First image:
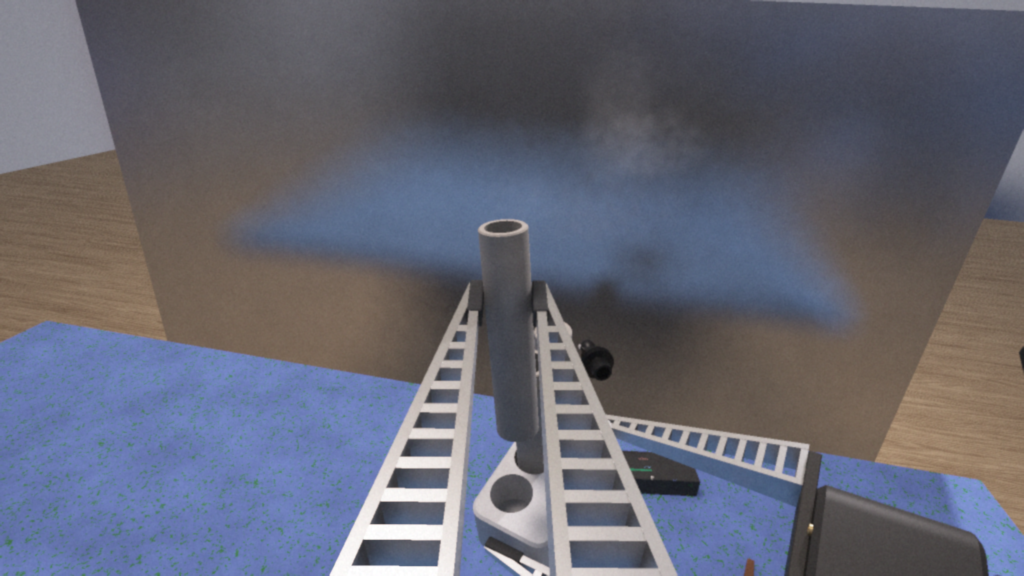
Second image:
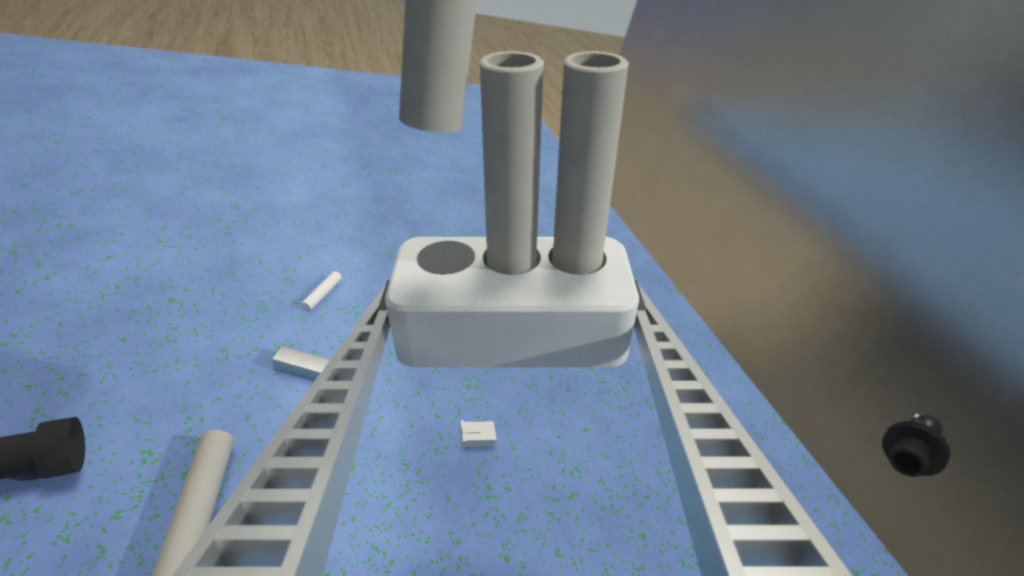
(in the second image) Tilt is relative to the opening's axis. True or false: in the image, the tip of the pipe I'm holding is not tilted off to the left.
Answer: False

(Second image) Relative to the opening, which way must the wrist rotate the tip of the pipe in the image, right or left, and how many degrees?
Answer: Right, 11 degrees

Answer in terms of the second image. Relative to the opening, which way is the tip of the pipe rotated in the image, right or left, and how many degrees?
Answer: Left, 11 degrees

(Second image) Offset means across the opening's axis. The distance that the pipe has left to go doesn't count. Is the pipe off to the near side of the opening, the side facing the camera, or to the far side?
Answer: near

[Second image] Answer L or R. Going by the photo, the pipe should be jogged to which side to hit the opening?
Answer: R

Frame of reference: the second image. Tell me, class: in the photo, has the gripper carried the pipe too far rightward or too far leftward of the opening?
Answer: It has carried it too far leftward.

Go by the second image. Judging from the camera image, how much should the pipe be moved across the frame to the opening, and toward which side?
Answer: 0.7 mm toward the right

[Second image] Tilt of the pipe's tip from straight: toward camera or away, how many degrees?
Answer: Toward, 4°

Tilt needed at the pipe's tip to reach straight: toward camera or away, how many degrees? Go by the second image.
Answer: Away, 4°
